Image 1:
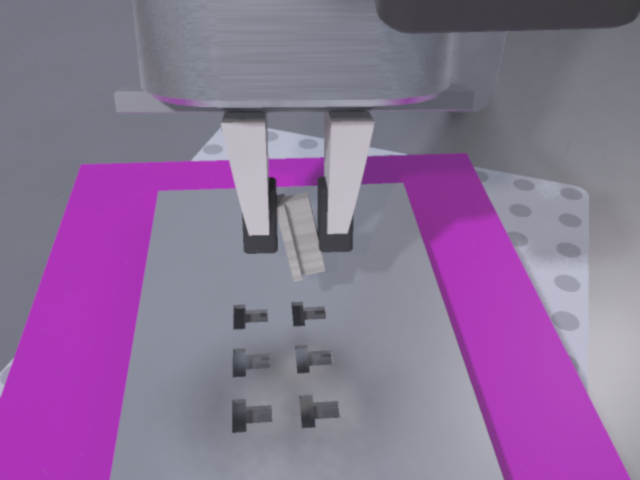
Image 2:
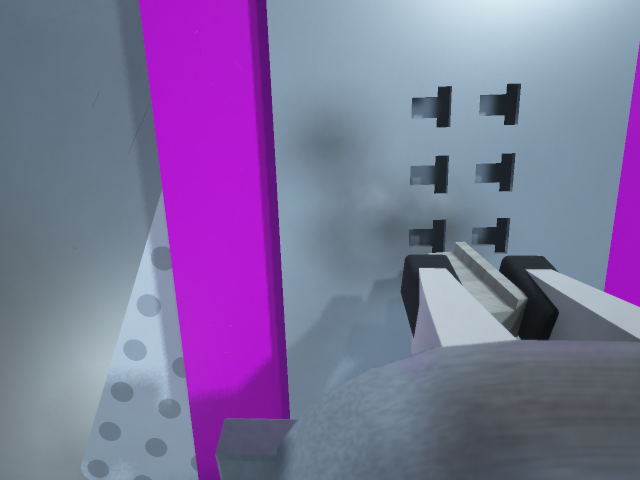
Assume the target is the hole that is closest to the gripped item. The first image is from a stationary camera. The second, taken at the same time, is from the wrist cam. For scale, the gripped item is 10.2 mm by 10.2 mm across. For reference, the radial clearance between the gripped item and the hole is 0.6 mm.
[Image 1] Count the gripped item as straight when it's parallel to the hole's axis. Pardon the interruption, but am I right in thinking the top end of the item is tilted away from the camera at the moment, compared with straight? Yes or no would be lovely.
Yes
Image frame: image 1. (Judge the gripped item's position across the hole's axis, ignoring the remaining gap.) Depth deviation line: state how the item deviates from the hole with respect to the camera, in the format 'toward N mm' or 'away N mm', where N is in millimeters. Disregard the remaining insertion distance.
away 2 mm
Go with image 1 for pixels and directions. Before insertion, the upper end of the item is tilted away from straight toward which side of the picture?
Left
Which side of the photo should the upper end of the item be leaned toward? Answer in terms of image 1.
The right.
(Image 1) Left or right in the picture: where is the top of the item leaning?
Left
